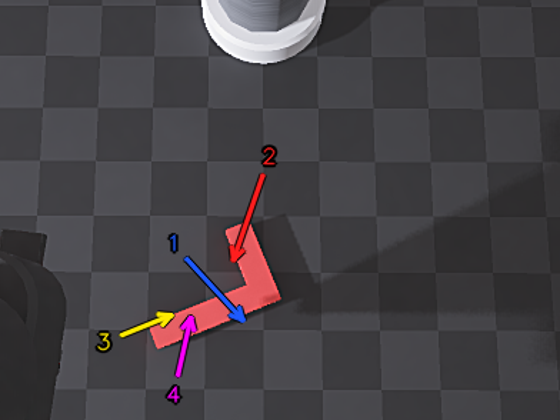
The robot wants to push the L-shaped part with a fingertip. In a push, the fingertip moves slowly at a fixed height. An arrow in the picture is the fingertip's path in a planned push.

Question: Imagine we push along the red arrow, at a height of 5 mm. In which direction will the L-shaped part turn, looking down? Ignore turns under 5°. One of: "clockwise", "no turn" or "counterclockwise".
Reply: no turn

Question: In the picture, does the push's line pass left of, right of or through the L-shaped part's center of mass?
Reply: Through it

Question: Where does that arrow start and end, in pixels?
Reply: From (262, 175) to (233, 259)
